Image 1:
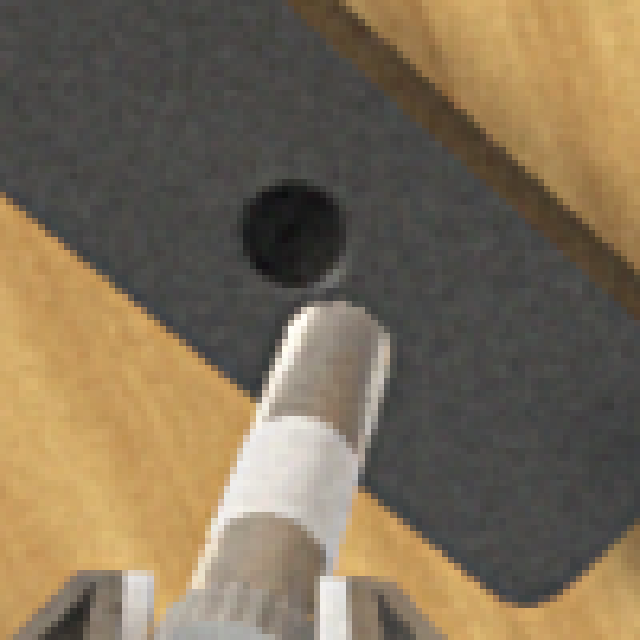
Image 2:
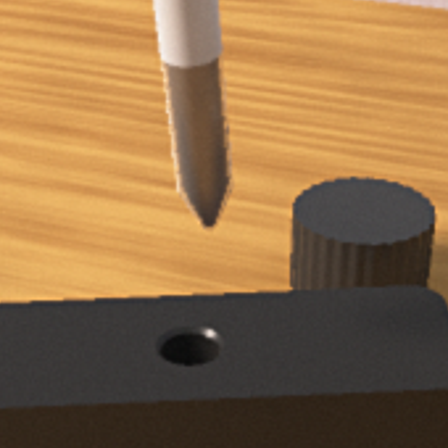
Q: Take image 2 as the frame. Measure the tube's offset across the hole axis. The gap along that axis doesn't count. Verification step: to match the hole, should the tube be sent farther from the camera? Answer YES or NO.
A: NO
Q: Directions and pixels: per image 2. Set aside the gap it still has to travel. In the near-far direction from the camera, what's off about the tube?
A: It's too far from the camera.
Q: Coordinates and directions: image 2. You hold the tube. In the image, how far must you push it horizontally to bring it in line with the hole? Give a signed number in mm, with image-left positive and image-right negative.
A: +4.0 mm
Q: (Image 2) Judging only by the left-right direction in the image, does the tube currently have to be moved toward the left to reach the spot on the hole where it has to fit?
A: Yes
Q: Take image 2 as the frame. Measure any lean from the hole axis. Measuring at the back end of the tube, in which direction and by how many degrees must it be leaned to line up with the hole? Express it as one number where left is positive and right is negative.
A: -5°
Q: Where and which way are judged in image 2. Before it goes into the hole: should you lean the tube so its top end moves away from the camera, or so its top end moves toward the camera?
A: away
